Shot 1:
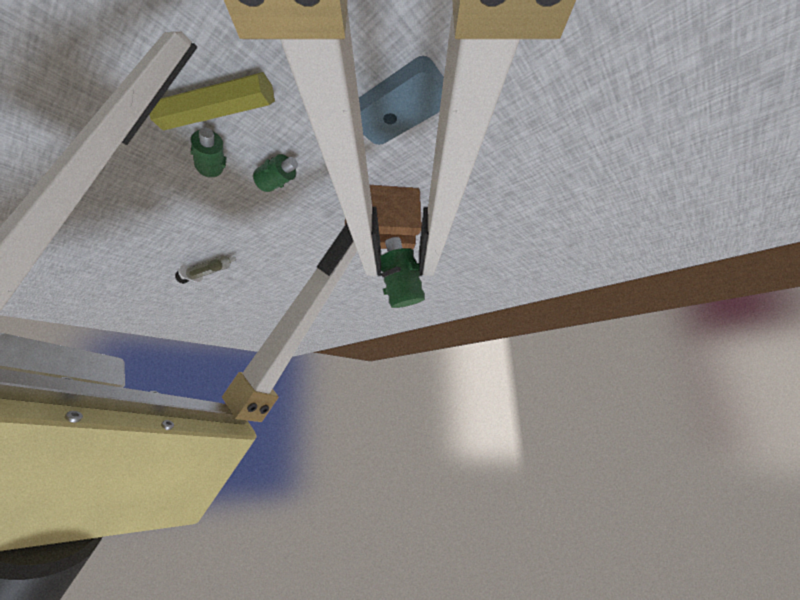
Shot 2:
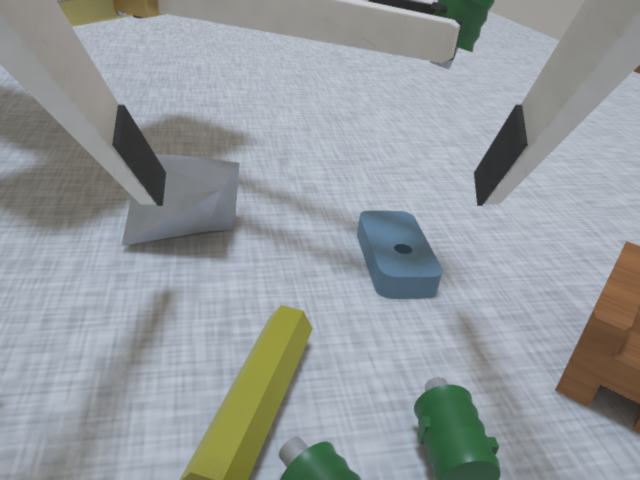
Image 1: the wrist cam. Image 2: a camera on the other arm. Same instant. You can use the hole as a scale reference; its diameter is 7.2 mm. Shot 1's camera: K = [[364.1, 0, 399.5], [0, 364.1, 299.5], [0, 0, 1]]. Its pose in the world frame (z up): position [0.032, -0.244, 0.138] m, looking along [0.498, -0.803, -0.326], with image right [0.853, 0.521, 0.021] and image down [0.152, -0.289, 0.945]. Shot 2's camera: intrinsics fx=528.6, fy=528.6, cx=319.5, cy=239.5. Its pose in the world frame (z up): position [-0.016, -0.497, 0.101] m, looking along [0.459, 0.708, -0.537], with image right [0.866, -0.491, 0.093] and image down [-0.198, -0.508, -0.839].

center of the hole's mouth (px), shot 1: (390, 118)
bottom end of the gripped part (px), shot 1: (392, 240)
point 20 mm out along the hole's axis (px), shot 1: (390, 150)
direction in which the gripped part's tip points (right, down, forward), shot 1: [-0.23, -0.96, 0.18]
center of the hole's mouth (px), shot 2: (403, 248)
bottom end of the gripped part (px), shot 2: (439, 65)
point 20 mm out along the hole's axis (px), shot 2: (412, 204)
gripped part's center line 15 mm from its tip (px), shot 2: (459, 17)
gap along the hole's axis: 70.0 mm
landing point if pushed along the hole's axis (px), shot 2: (400, 247)
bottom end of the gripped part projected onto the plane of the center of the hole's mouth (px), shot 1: (390, 117)
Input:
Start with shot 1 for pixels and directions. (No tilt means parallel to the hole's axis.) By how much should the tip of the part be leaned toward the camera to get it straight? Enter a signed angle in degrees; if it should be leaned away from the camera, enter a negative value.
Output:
-8°
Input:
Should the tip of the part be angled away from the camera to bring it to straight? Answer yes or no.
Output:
yes
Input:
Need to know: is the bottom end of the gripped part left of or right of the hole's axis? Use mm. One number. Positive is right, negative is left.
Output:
0.2
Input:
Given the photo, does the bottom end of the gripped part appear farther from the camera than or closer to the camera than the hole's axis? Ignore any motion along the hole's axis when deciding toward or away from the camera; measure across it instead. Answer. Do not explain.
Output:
closer
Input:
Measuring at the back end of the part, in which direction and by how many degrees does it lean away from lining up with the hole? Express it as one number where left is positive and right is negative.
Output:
-12°
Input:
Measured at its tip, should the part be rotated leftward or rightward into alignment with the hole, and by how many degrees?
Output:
Rightward, 12°
